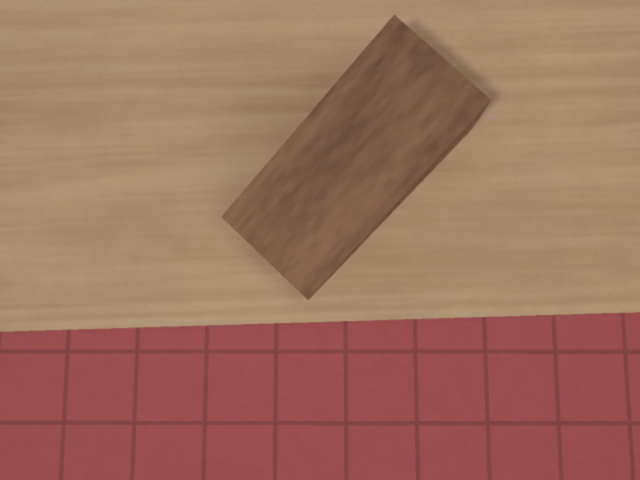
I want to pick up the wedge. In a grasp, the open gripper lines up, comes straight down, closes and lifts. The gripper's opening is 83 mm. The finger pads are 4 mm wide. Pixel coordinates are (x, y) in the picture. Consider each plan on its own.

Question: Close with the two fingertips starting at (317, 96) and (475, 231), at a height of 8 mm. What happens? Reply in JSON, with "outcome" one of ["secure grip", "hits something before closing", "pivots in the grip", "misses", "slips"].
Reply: {"outcome": "secure grip"}

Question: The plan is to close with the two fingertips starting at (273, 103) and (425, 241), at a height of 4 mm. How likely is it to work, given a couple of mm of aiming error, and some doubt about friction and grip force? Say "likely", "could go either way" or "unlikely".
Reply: likely

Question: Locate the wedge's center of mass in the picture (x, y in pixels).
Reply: (373, 141)
